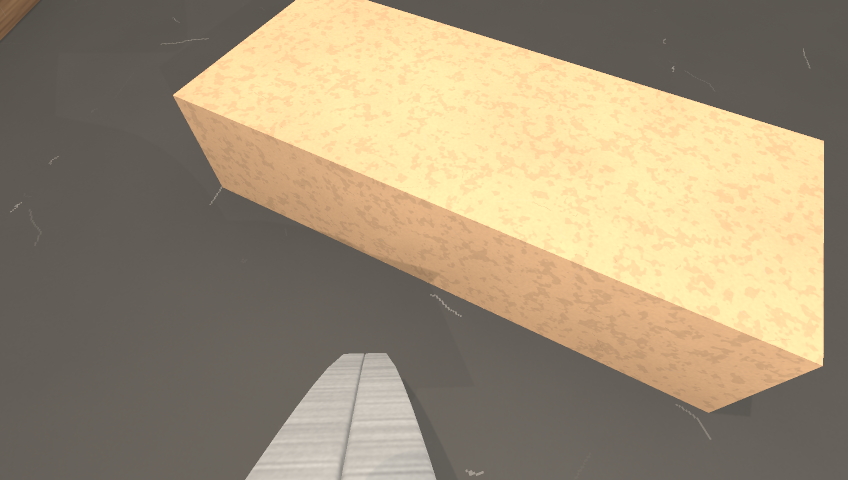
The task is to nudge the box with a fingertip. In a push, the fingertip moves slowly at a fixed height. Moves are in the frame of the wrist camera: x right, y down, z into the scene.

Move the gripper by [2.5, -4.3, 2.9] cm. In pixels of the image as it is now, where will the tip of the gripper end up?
[460, 205]

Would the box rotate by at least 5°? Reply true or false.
false
